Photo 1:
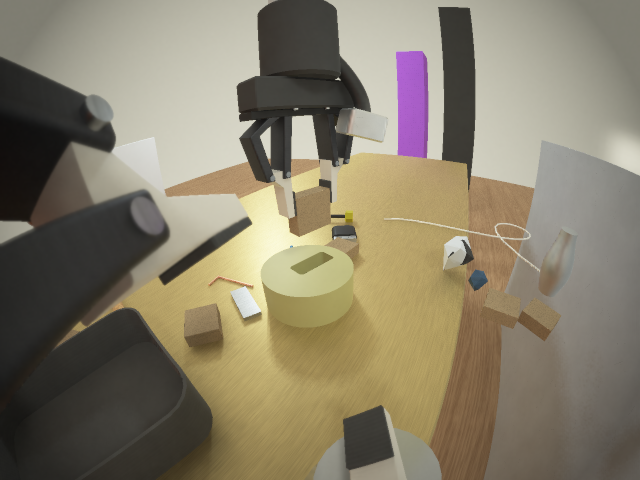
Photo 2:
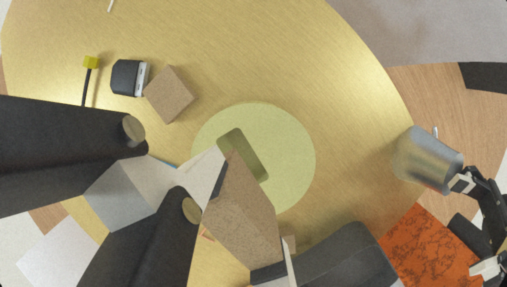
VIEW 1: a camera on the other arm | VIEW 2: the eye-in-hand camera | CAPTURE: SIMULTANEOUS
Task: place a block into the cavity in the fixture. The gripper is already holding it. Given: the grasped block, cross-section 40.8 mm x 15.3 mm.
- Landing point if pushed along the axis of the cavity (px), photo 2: (246, 158)
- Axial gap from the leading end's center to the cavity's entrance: 4.09 cm
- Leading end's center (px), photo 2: (243, 187)
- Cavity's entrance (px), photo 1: (312, 262)
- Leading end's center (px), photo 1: (310, 227)
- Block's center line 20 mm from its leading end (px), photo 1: (309, 208)
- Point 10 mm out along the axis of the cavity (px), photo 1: (311, 254)
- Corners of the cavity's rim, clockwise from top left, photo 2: (214, 140), (238, 125), (270, 178), (247, 189)
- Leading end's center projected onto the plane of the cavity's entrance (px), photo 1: (313, 263)
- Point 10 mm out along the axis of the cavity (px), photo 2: (242, 165)
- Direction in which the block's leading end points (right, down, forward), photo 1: [0.05, 0.89, 0.46]
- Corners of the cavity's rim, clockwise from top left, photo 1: (288, 267), (321, 251), (334, 257), (301, 275)
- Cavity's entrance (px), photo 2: (243, 160)
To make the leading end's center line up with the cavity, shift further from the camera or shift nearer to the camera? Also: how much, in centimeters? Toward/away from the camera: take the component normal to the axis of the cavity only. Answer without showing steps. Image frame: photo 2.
0.13 cm further
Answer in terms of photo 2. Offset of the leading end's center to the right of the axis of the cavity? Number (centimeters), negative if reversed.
0.23
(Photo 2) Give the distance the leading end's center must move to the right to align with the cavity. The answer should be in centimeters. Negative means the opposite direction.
-0.23
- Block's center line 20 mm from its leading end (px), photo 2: (241, 210)
